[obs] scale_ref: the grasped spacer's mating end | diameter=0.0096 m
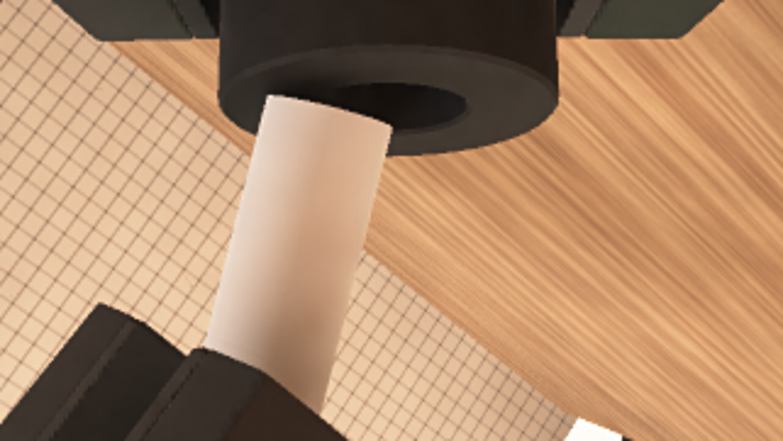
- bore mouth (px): (387, 110)
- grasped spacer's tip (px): (329, 112)
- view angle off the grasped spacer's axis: 85 degrees
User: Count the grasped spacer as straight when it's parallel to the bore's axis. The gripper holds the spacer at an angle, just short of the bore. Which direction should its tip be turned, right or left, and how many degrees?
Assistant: Left, 14 degrees
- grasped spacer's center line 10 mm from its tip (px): (297, 243)
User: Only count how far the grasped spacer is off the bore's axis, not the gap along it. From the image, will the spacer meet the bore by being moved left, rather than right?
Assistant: No
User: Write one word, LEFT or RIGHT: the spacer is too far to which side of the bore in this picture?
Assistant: LEFT
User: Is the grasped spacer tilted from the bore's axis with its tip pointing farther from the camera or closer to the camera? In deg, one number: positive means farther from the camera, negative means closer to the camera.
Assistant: -13
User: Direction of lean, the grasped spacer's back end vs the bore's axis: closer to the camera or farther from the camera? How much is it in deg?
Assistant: 13 degrees farther
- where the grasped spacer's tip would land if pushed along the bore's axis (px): (330, 91)
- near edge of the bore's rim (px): (389, 84)
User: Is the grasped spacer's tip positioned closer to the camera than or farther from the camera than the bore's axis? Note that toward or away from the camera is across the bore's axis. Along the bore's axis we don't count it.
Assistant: closer
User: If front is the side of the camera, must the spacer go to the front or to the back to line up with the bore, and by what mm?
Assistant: To the back, 4.7 mm.
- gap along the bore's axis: 0.17 cm
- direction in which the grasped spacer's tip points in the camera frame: [0.24, -0.97, 0.05]
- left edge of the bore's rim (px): (308, 110)
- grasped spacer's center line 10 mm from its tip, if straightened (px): (328, 244)
